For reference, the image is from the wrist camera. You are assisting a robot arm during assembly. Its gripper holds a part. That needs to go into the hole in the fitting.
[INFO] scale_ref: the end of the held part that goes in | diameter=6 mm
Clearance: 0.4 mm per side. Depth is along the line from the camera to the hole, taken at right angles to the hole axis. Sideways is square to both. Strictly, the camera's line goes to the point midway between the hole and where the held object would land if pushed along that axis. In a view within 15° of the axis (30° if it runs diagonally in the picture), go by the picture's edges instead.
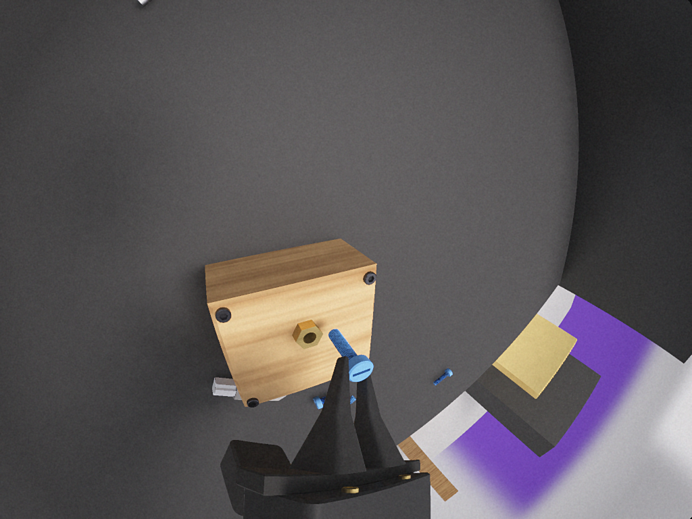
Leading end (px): (333, 333)
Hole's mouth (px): (309, 338)
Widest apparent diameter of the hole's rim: 14 px
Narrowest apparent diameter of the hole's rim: 10 px
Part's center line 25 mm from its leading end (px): (358, 368)
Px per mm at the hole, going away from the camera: 1.5
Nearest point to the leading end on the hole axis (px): (313, 343)
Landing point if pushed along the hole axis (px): (330, 328)
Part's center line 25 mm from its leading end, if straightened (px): (360, 368)

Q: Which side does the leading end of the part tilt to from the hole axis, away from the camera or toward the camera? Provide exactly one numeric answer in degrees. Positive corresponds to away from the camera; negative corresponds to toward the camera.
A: +3

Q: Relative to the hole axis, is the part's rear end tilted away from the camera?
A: No

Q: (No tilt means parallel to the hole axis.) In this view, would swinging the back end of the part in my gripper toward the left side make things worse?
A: Yes

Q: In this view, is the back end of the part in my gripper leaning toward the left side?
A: Yes
